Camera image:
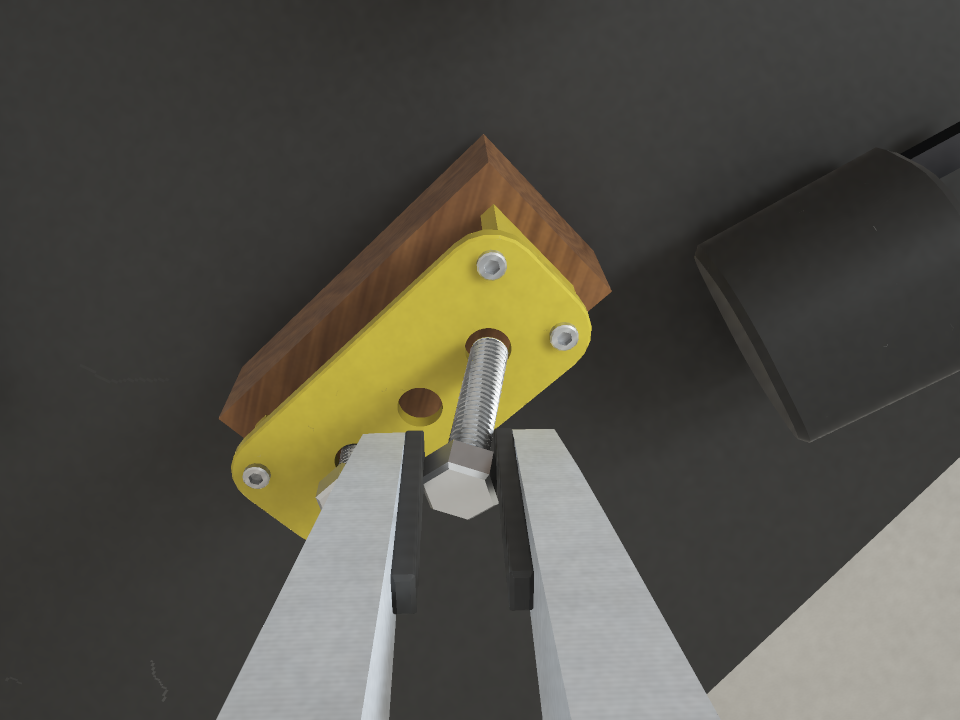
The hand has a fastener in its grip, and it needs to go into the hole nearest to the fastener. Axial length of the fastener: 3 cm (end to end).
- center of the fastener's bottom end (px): (489, 351)
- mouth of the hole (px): (488, 349)
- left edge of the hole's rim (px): (464, 351)
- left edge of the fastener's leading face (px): (471, 350)
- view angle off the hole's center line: 27°
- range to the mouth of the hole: 13.1 cm
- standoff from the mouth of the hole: 2.5 mm
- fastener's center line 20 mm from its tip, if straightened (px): (496, 418)
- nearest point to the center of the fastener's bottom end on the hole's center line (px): (488, 356)
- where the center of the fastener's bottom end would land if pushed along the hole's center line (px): (488, 344)

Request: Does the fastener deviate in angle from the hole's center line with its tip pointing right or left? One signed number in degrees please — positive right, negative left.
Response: 11

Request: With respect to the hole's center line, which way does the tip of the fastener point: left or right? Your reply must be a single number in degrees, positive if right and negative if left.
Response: 11

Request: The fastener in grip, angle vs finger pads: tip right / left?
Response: right

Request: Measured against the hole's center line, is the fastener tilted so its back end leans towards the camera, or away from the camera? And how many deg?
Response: 10° away

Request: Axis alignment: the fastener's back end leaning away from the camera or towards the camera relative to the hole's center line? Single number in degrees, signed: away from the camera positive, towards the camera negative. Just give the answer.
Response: 10

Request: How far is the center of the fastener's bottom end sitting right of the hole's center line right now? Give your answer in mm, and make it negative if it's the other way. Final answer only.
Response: 0.2

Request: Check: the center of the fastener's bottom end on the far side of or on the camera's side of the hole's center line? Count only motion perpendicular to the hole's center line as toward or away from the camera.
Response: camera's side
